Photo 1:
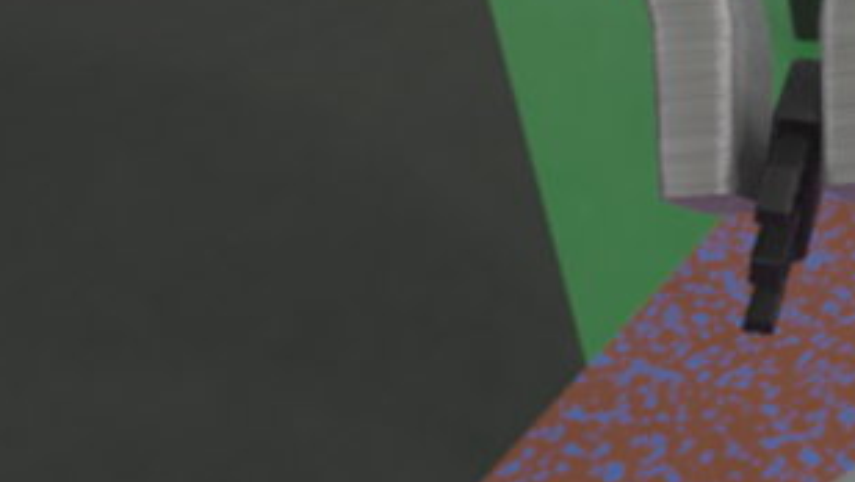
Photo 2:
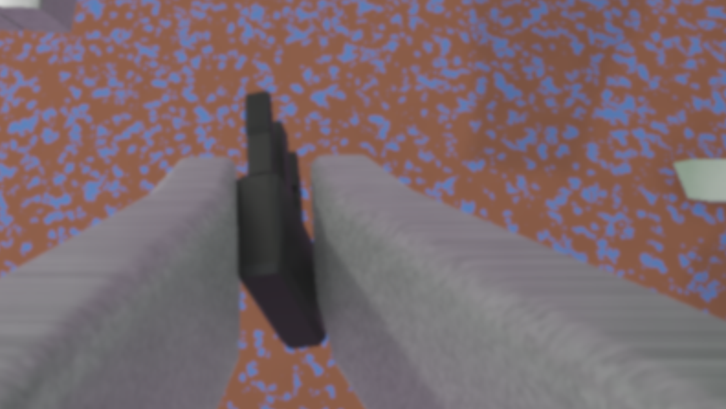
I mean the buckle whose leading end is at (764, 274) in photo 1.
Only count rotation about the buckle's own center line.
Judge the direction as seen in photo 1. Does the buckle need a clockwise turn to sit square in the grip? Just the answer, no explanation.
no
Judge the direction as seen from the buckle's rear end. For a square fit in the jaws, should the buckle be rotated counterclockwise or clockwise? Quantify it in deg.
clockwise, 16°
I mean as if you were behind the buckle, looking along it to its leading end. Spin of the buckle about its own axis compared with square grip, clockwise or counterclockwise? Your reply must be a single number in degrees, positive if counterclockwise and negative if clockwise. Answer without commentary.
16
